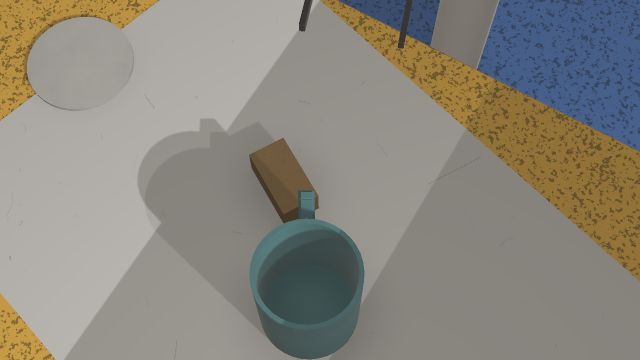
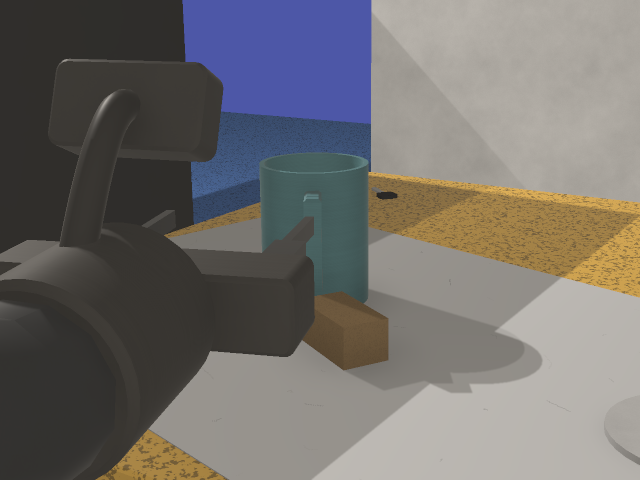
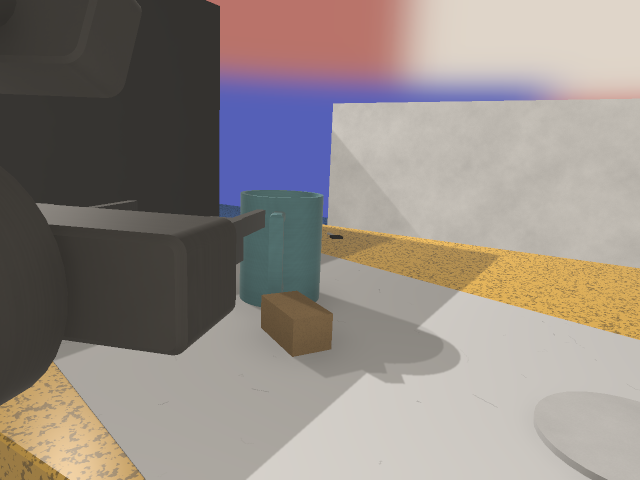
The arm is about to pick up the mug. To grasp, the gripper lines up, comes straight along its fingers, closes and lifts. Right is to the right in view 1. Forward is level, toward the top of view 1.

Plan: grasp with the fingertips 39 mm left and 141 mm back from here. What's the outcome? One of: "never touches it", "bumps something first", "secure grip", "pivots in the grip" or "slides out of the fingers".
never touches it
